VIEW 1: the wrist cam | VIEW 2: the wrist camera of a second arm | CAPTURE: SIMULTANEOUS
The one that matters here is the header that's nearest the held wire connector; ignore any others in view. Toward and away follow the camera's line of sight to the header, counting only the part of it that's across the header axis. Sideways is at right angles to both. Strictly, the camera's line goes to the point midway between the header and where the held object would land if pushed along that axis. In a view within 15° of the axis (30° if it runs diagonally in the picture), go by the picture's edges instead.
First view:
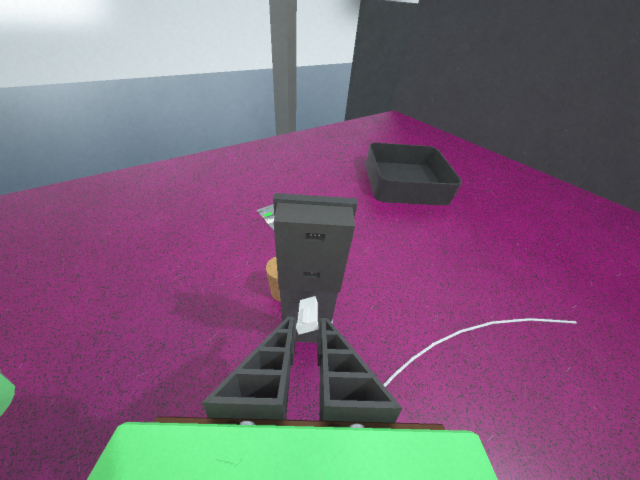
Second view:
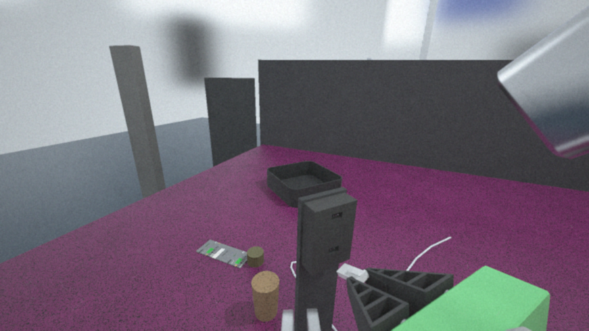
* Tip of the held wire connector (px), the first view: (308, 301)
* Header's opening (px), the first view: (311, 274)
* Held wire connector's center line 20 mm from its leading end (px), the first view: (307, 324)
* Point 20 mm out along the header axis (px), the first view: (310, 305)
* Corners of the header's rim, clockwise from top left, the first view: (303, 271), (320, 272), (319, 278), (303, 277)
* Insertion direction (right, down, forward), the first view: [0.01, -0.70, 0.71]
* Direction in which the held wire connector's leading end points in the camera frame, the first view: [-0.01, -0.33, 0.94]
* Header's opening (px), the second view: (333, 250)
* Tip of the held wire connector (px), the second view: (341, 269)
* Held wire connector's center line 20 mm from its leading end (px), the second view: (359, 277)
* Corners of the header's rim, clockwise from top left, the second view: (329, 249), (339, 245), (338, 250), (328, 254)
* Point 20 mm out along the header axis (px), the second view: (351, 266)
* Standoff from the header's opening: 11.9 mm
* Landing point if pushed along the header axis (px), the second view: (331, 259)
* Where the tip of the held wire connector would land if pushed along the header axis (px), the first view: (309, 283)
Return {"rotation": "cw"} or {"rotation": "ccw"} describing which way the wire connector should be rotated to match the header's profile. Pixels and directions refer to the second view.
{"rotation": "cw"}
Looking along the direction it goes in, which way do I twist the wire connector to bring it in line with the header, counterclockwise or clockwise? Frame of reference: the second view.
Twist it 21° clockwise.
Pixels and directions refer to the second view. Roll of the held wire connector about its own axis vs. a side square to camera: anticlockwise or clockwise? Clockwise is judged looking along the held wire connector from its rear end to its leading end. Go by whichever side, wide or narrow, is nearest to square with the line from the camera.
Clockwise
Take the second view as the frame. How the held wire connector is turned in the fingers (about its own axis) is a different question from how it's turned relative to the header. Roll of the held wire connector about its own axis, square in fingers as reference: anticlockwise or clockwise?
Anticlockwise
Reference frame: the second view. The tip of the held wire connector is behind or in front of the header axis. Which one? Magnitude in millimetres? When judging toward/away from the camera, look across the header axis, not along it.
Behind, 6.4 mm
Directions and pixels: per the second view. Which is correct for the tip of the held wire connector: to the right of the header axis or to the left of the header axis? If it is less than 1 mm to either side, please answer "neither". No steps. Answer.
Left
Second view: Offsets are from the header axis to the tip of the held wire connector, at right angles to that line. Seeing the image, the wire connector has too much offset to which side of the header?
The left
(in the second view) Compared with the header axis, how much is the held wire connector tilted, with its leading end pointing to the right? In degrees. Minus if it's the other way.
-15
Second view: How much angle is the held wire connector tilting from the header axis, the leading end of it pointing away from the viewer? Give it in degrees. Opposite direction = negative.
21
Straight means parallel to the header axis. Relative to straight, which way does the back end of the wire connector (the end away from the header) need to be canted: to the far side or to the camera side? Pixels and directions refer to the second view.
Far side
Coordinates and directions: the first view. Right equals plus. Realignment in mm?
1.1 mm
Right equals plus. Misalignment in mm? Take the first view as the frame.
-1.1 mm
